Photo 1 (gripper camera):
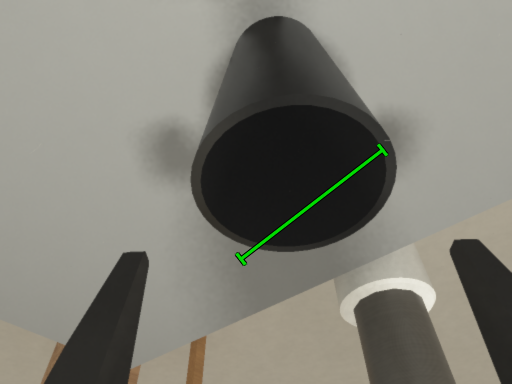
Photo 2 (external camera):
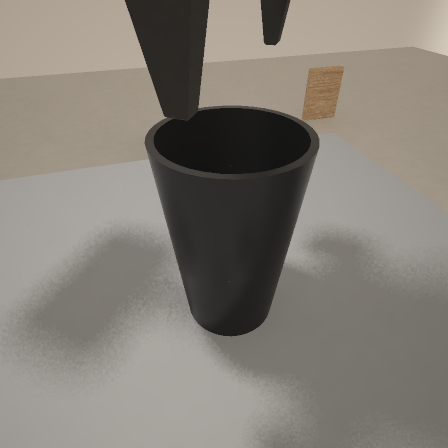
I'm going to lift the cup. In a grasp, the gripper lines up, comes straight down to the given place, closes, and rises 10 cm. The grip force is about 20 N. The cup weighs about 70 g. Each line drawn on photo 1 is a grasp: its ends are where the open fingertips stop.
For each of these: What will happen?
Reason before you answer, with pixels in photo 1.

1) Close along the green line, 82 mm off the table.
Open fingertips: (240, 259) and (382, 150)
Way in: a finger hits the cup at (393, 185).
Answer: A finger hits the cup on the way in.
